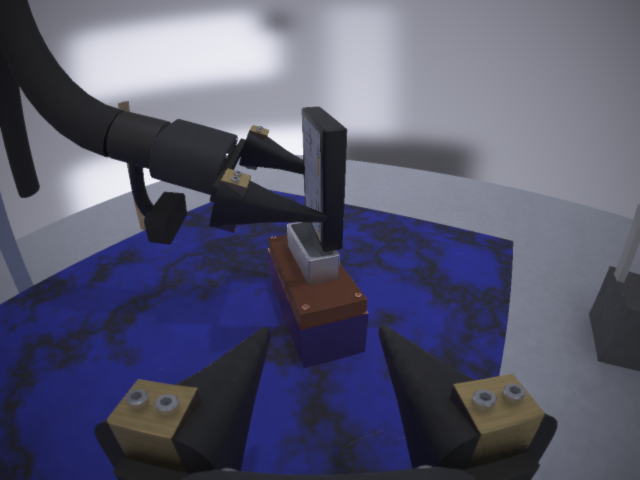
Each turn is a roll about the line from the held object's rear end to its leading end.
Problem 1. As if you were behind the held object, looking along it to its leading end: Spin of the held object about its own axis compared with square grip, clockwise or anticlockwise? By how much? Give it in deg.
14.2 deg anticlockwise

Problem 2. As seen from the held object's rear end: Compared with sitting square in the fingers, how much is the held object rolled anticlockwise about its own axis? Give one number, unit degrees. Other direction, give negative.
14.2
